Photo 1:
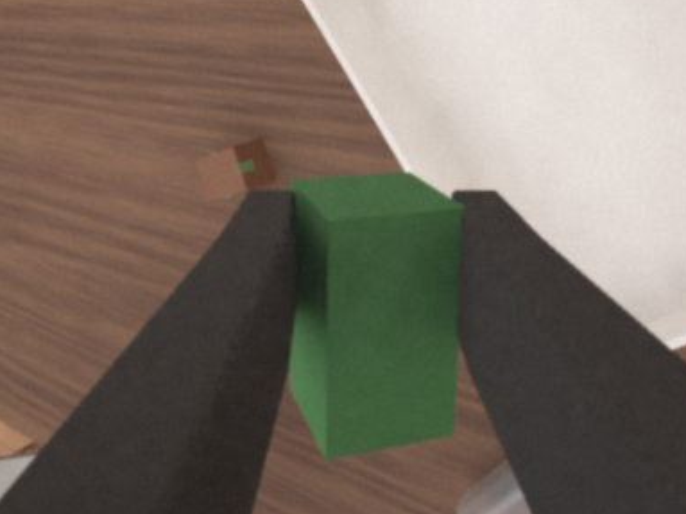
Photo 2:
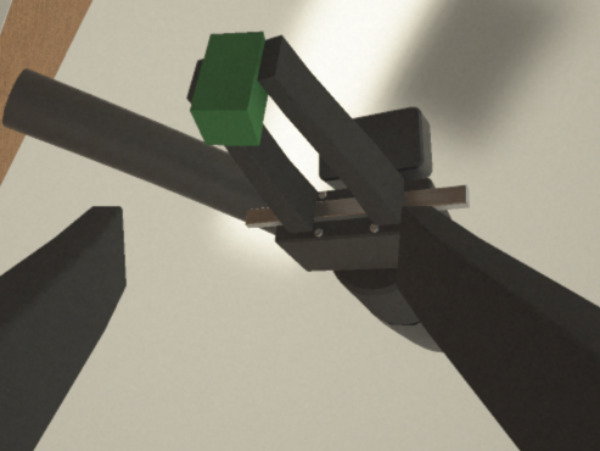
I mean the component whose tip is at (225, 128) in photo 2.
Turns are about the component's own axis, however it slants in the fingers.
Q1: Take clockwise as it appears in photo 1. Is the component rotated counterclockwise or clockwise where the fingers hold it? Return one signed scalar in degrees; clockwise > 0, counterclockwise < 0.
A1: -18
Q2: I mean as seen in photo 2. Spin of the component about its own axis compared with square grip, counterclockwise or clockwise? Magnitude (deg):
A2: 18° clockwise
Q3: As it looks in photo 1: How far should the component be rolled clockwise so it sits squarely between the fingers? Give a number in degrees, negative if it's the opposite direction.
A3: 18
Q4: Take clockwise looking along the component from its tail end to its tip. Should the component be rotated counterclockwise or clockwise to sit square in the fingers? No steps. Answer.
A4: clockwise
